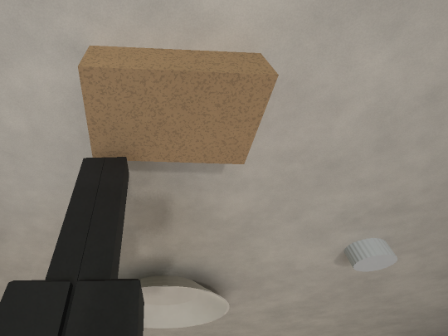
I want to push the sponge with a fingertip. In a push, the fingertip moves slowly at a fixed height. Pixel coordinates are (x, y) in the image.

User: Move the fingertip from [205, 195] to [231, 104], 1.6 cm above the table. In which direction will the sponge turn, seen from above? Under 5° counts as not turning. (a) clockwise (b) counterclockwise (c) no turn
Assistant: b
